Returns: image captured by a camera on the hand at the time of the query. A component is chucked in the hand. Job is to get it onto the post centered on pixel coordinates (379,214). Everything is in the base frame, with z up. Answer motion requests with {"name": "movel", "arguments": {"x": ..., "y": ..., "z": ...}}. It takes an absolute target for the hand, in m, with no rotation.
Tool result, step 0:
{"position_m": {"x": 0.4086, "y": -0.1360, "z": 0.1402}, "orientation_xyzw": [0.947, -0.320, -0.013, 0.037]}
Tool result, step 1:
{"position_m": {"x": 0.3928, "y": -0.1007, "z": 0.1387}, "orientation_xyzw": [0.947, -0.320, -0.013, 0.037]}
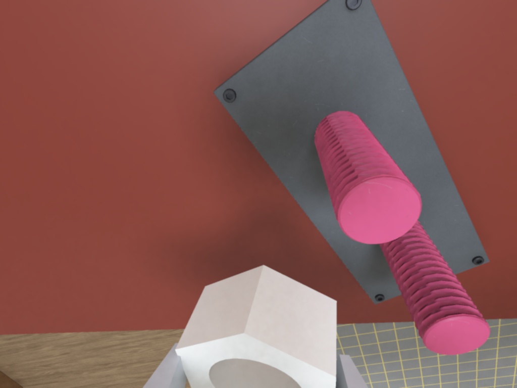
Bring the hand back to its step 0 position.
{"name": "movel", "arguments": {"x": 0.4086, "y": -0.1360, "z": 0.1402}}
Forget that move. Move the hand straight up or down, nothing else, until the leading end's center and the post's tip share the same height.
{"name": "movel", "arguments": {"x": 0.3928, "y": -0.1007, "z": 0.1264}}
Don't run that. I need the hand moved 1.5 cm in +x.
{"name": "movel", "arguments": {"x": 0.4078, "y": -0.1007, "z": 0.1387}}
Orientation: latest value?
[0.947, -0.320, -0.013, 0.037]
